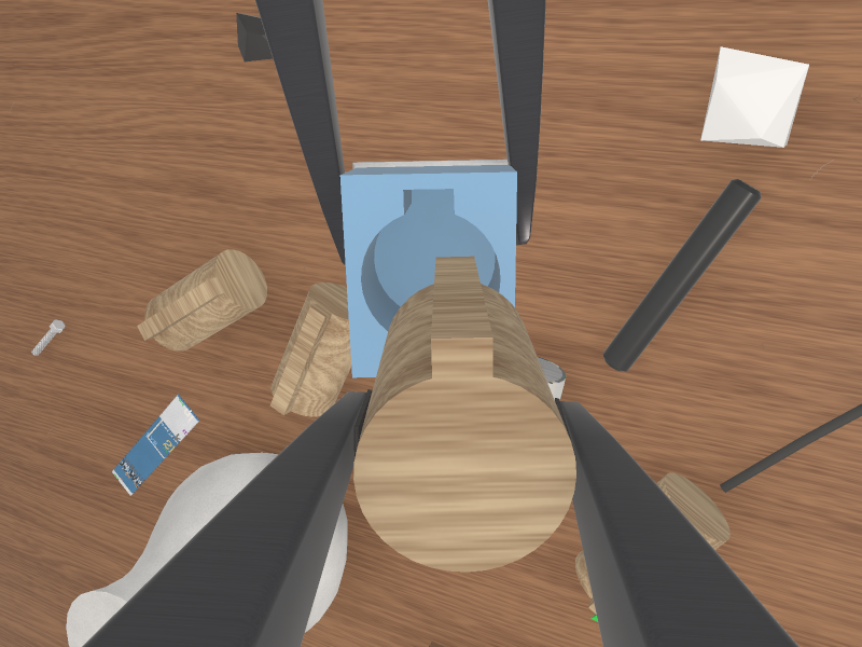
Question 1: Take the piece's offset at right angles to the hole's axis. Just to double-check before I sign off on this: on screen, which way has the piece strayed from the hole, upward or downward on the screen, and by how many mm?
Downward, 10 mm
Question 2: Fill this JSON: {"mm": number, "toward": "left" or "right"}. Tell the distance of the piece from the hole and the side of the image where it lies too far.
{"mm": 8, "toward": "right"}
